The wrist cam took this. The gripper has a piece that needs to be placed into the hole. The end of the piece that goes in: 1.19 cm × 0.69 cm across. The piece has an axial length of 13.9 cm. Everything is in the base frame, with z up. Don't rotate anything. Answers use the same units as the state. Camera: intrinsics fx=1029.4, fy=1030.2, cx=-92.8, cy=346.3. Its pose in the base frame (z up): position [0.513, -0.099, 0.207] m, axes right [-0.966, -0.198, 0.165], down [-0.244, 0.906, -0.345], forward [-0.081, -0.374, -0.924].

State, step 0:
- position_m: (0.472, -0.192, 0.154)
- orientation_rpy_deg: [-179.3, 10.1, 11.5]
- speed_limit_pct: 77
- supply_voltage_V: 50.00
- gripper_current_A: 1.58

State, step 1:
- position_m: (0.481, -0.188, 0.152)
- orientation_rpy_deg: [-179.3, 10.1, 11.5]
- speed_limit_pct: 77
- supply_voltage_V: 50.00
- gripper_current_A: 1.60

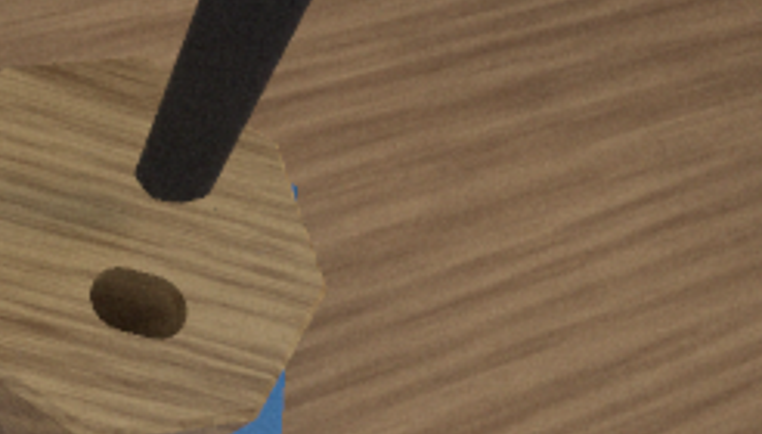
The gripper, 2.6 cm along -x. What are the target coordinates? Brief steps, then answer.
Now at (0.481, -0.188, 0.152)
Move by (-0.026, 0.000, 0.000)
x: 0.481 - 0.026 = 0.455
y: -0.188 + 0.000 = -0.188
z: 0.152 + 0.000 = 0.152
Answer: (0.455, -0.188, 0.152)
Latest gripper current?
1.60 A
